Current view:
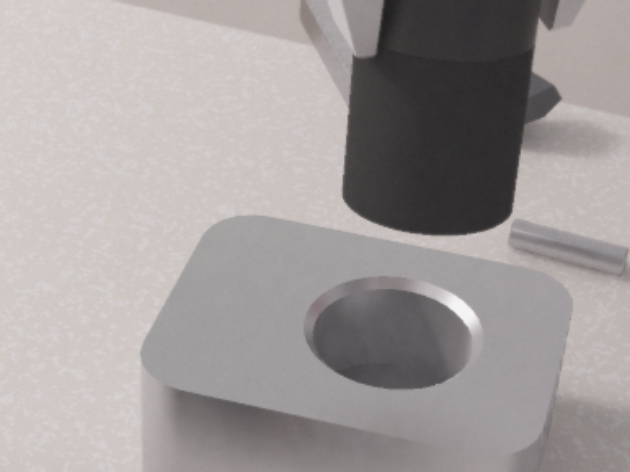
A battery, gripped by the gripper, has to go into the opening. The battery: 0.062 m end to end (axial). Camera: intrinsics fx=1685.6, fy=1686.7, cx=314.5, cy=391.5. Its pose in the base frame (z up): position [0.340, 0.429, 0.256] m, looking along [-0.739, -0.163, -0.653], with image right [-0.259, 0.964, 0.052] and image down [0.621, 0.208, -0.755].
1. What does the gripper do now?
Swing the battery's back end 11° to the near side, pivoting on its tip. Shift the battery 4 mm left and 8 mm to the far side. Then slide it straight in.
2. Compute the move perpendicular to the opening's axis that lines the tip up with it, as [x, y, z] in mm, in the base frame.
[-7.4, -5.0, 0.0]
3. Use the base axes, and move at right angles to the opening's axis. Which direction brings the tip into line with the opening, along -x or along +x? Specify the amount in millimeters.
-x, 7 mm
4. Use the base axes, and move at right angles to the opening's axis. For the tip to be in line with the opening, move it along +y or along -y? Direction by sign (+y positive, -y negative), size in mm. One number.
-5
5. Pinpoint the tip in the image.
(427, 200)
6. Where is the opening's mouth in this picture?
(393, 330)
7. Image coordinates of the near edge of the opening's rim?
(387, 382)
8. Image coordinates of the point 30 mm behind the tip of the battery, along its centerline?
(443, 50)
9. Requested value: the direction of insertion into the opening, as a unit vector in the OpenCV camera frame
[-0.05, 0.76, 0.65]
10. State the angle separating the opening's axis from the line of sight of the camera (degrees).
52°
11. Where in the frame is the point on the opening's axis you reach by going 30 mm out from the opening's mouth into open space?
(406, 213)
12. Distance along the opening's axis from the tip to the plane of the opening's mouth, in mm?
39 mm
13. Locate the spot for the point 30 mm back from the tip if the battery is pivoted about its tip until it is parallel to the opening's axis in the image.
(443, 62)
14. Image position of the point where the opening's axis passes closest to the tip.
(410, 175)
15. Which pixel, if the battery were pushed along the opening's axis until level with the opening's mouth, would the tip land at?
(409, 356)
